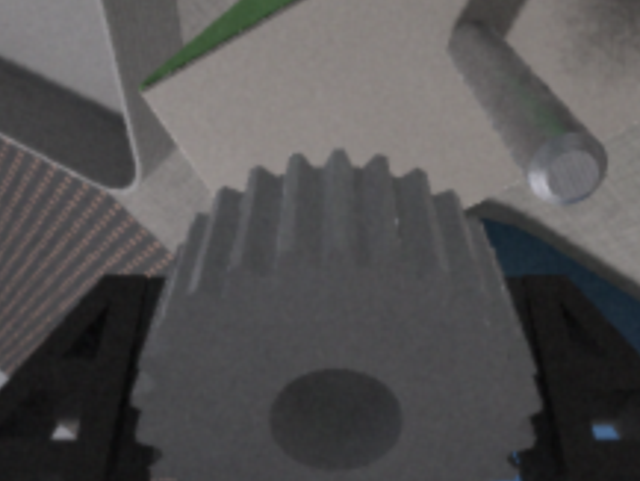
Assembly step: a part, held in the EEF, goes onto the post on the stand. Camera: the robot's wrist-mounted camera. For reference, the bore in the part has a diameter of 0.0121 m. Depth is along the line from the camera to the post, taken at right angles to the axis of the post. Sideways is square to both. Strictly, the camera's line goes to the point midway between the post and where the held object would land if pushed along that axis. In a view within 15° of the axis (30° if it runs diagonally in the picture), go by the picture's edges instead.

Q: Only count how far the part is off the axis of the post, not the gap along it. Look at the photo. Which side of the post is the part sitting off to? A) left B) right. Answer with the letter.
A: A
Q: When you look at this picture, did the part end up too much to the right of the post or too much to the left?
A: left
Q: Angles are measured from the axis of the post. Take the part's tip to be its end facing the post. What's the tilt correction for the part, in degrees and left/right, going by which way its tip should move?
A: 3° left
